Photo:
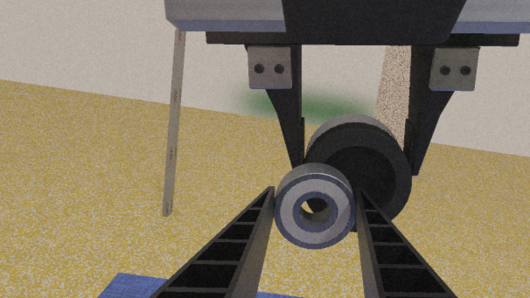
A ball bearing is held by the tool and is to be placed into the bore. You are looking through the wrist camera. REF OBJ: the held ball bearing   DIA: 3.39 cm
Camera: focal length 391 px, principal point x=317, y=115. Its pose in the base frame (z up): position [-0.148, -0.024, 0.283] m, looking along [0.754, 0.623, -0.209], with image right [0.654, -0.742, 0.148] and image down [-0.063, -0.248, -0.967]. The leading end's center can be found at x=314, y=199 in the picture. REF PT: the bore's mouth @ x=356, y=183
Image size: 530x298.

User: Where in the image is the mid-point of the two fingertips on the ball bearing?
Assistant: x=315, y=198
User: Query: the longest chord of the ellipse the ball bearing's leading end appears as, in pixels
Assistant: 77 px
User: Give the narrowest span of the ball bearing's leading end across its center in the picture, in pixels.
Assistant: 71 px
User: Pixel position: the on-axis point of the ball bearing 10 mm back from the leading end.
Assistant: x=315, y=209
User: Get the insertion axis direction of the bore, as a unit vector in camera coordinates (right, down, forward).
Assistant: [0.02, -0.25, 0.97]
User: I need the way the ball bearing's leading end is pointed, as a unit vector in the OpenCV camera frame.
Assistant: [-0.04, -0.22, 0.97]
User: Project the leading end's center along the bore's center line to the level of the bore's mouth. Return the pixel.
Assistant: x=314, y=194
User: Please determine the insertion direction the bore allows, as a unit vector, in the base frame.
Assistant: [0.76, 0.65, 0.04]
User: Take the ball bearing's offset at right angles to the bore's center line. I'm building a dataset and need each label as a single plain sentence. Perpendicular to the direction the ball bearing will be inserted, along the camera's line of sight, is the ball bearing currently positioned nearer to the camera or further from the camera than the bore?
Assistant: It is positioned further from the camera.
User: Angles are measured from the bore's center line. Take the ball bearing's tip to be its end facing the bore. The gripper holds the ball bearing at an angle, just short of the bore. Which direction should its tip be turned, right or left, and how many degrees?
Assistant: Right, 4 degrees
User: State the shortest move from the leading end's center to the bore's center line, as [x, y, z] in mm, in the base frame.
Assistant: [11.1, -13.7, 8.5]
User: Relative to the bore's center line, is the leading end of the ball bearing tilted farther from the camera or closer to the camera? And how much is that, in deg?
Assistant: Farther, 2°
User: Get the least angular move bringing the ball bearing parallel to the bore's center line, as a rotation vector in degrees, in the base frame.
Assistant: [2, -2, -3]
